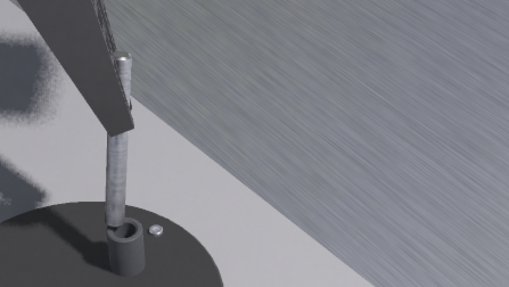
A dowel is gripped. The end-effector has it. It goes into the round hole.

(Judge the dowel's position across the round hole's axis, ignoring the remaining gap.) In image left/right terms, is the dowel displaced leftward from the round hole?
Yes
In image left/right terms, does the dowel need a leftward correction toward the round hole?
No
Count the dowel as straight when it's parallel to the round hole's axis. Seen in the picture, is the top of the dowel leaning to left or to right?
right
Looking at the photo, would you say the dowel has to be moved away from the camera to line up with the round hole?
No
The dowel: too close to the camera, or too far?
Too far
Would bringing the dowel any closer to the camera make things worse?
No
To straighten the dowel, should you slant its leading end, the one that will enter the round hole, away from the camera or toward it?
away
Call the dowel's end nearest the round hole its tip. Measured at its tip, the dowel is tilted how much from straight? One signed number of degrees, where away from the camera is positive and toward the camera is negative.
-12°
